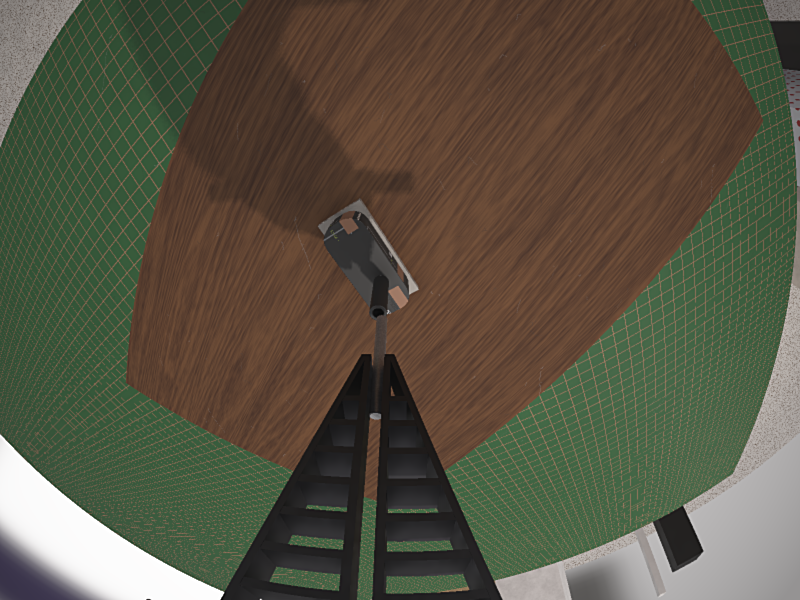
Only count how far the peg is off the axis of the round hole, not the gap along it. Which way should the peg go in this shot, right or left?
It should go left.

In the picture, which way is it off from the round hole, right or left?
right

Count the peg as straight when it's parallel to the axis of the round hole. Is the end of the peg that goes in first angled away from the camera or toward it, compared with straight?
toward
